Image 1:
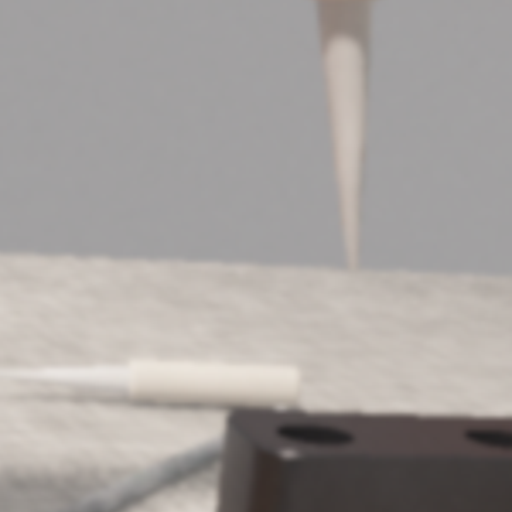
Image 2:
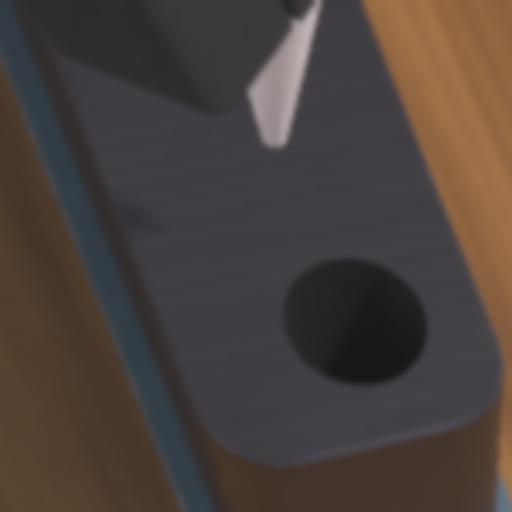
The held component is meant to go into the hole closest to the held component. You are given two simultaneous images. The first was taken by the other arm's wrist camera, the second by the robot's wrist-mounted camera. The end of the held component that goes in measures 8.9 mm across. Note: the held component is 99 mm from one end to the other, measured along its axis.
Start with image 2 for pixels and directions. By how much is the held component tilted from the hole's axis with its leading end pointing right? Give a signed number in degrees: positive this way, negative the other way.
-3
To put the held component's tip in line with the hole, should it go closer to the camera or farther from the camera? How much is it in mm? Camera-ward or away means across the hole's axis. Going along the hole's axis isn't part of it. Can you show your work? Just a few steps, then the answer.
Image 2: leading end at (273, 136), hole at (355, 321)
Image 1: leading end at (352, 268), hole at (315, 434)
Let g be the gap along the axis, d the offset away from image 2's camera, and s the offset to the right in image 2
s ≈ -4.8 mm
In image 2 it looks 14.1 mm out along the axis: 0.42 g + 0.91 d + 0.02 s = 14.1
In image 1 it looks 27.1 mm out along the axis: 0.97 g + 0.02 d - 0.24 s = 27.1
Solving: g = 26.7 mm, d = 3.3 mm
So: 3.3 mm closer
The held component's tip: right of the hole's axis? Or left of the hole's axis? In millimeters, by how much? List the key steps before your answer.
Leading end at (273, 136), hole at (355, 321)
Gap along the axis ≈ 26.7 mm
Pushed straight in, it lands at (296, 288)
Its miss has a component of 55.6 px left
Scale that way ≈ 11.66 px/mm
Offset = 55.6 / 11.66 = 4.8 mm
So: 4.8 mm left
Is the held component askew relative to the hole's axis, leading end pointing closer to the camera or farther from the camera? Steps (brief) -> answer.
If it were straight, the held component would be seen about 29° from end-on
It's seen about 20° from end-on
Its top leans 29 - 20 = 9° closer to the camera, so its leading end points farther from the camera
So: Farther
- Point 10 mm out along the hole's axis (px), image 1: (322, 374)
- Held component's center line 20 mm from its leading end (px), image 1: (348, 143)
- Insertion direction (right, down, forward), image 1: [-0.16, 0.97, 0.18]
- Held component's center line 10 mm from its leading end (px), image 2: (272, 87)
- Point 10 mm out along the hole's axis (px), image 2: (351, 271)
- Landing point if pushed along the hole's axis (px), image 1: (333, 428)
